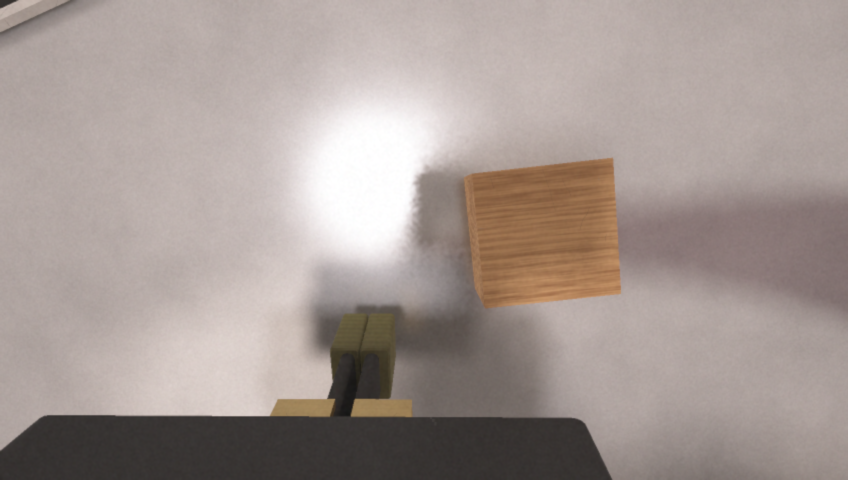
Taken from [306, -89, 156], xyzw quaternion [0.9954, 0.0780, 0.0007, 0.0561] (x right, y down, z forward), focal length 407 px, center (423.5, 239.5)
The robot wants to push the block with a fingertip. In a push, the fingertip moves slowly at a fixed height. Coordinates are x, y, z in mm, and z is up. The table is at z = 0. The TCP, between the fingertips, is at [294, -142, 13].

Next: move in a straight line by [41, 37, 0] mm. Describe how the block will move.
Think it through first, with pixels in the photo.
The push goes from [370, 336] to [499, 254].
In the photo, it goes mostly right.
The center of mass is at [535, 230].
The push's line passes through the center of mass.
Pushing right, through the center of mass, slides it with almost no turn.
Answer: It slides along with almost no turn.

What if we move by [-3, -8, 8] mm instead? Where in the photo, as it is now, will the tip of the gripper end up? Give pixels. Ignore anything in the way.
[355, 363]

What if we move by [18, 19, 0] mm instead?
[427, 294]

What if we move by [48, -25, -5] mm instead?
[487, 411]

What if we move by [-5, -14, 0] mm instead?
[350, 370]
